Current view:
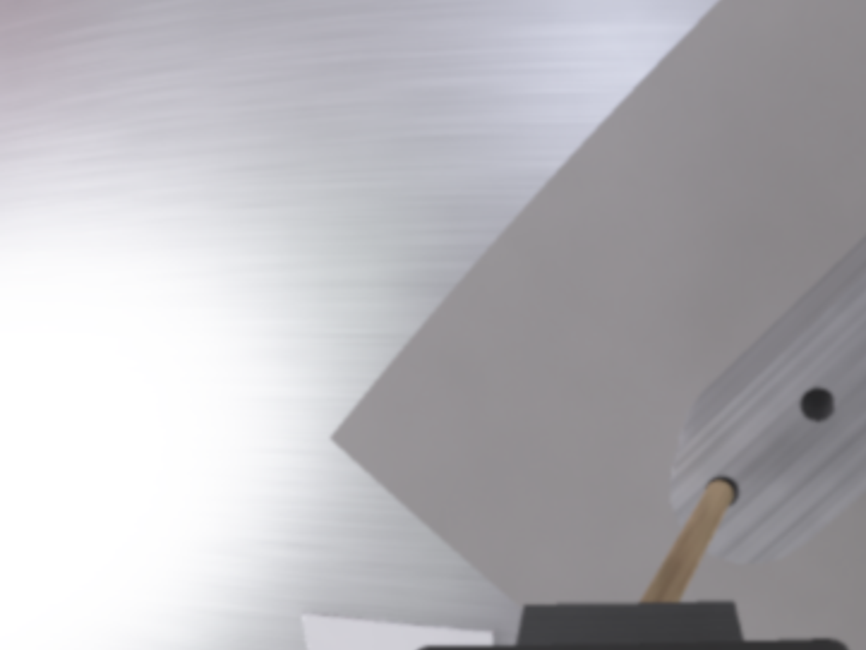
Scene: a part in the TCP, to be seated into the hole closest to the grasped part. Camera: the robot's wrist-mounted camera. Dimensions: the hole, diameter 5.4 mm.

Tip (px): [719, 493]
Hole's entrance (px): [722, 491]
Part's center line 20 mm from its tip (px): [688, 549]
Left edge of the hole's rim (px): [705, 490]
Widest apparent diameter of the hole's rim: 34 px
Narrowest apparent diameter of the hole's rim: 32 px
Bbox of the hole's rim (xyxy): [705, 475, 739, 507]
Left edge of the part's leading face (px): [706, 491]
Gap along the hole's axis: 6.0 mm
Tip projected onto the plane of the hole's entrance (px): [721, 478]
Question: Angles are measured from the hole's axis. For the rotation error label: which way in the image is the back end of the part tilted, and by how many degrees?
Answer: Left, 9°
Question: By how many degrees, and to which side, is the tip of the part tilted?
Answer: 9° to the right
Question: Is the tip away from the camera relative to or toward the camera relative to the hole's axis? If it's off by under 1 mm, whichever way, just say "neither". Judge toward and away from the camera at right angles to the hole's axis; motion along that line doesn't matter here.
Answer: Toward
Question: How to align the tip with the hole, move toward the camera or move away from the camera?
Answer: Away
